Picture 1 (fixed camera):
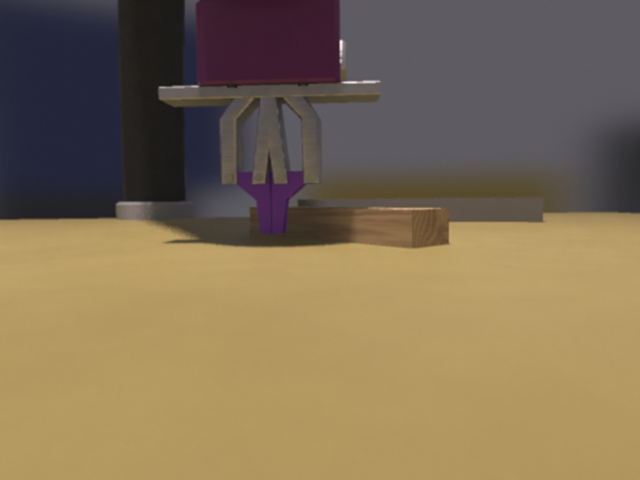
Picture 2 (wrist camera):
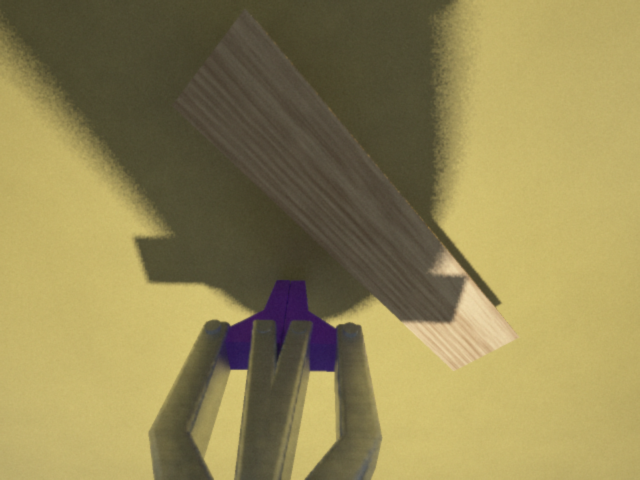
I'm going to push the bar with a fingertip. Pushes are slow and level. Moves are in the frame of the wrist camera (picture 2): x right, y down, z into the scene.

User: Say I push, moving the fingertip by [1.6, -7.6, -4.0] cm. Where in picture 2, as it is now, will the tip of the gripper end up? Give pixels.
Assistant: [338, 19]

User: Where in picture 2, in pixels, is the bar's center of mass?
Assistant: [376, 232]

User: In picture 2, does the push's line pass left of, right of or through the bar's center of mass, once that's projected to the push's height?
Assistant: Left of it

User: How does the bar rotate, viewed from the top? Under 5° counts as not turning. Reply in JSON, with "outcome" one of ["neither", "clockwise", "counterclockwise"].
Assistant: {"outcome": "clockwise"}
